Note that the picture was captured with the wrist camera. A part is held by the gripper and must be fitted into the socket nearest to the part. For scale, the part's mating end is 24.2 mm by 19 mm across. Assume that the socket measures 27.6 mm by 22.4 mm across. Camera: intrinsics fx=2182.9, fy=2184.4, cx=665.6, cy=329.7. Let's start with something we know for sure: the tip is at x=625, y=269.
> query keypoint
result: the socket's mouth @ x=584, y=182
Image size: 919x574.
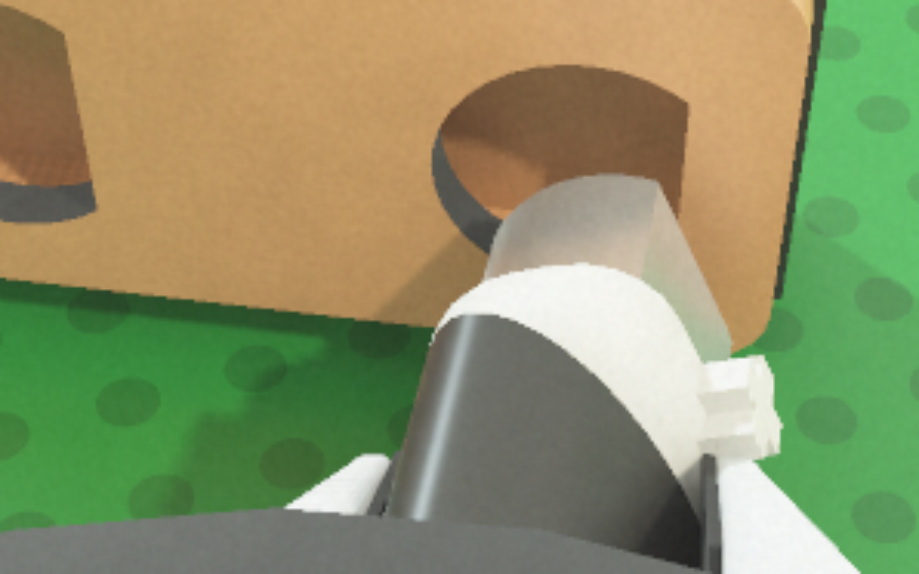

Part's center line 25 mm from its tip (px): x=583, y=486
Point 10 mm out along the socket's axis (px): x=570, y=264
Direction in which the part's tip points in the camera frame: [0.12, -0.72, 0.68]
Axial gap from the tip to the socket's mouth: 4.4 mm
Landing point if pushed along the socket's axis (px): x=630, y=234
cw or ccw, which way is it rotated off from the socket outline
ccw
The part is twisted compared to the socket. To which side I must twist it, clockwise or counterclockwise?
Clockwise
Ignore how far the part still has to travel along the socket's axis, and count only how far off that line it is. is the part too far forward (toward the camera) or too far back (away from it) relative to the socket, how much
too far back, 5.5 mm
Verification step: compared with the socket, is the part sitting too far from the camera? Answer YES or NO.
YES
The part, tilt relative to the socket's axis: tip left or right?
Right
